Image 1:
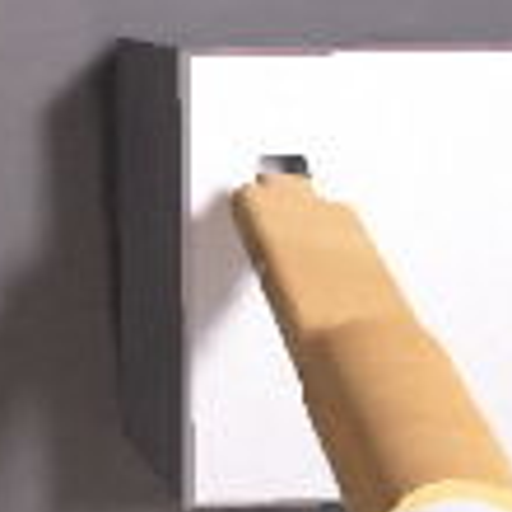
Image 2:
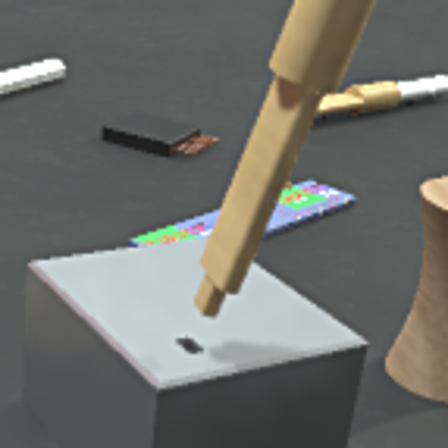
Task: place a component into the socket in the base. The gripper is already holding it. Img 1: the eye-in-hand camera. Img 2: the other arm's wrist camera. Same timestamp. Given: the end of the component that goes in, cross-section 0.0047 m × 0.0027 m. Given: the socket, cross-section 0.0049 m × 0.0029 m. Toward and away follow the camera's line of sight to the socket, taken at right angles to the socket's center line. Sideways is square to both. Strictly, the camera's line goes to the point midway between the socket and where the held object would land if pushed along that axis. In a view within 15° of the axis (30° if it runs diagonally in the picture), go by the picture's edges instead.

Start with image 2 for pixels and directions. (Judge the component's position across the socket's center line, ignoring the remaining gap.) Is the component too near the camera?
Yes
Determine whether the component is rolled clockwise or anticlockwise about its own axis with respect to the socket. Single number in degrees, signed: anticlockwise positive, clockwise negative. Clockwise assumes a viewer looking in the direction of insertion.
-12
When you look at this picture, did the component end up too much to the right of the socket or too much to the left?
right
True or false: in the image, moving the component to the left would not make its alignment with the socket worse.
True
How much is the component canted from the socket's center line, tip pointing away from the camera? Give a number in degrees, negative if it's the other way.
-4
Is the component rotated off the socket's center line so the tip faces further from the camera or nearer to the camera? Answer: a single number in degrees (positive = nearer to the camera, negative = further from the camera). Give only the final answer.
4
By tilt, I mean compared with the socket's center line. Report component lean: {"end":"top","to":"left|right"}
{"end":"top","to":"right"}
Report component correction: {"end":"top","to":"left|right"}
{"end":"top","to":"left"}
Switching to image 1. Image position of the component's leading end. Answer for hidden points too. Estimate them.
(281, 187)
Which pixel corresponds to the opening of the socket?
(282, 171)
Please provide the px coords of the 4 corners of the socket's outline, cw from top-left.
(253, 155), (310, 154), (310, 188), (253, 189)
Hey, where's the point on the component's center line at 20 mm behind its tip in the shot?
(330, 287)
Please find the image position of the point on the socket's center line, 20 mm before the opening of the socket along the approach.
(354, 199)
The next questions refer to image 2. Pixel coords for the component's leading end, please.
(204, 310)
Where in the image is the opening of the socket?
(189, 345)
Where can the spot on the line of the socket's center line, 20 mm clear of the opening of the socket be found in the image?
(204, 220)
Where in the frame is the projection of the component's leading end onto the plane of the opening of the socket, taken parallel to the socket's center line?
(199, 350)
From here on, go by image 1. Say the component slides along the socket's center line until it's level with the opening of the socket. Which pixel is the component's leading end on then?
(259, 179)
